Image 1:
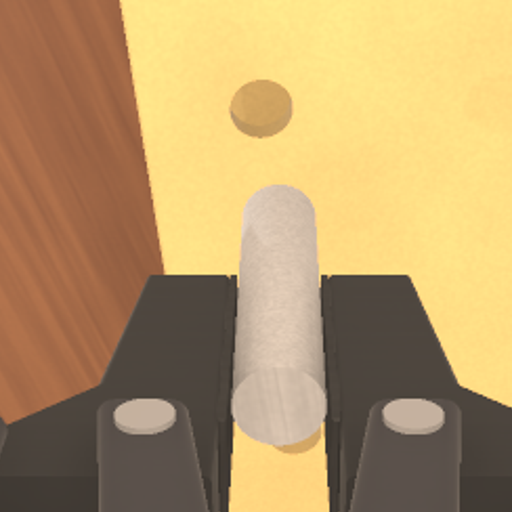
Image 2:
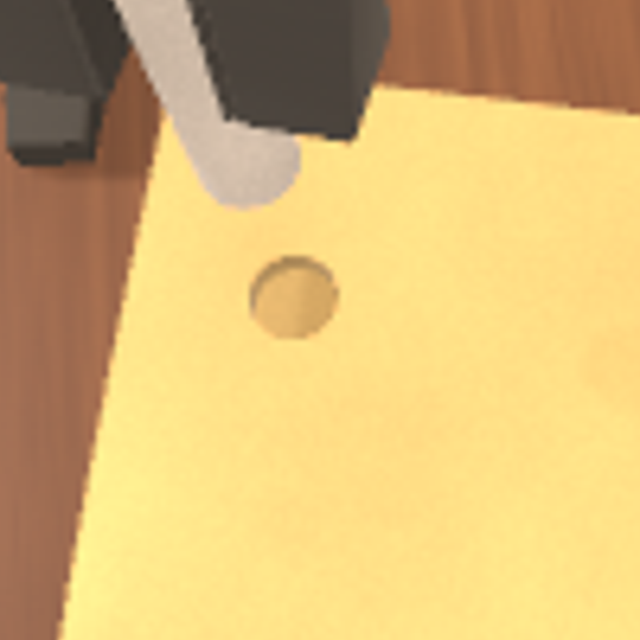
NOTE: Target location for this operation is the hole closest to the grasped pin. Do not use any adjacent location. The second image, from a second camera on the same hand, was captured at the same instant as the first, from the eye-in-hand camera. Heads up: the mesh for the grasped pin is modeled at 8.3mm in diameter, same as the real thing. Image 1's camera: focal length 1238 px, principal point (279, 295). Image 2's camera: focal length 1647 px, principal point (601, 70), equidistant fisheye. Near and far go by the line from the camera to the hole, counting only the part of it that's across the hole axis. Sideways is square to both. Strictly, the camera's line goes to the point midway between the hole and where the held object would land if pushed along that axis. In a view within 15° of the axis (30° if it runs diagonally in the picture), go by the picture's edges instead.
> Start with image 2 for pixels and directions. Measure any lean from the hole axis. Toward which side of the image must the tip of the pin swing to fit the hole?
Left

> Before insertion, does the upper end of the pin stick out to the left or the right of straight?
left

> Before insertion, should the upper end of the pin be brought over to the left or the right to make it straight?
right

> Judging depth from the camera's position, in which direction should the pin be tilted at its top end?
Toward the camera's position

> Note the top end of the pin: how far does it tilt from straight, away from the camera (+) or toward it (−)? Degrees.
5°

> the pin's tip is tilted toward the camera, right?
yes
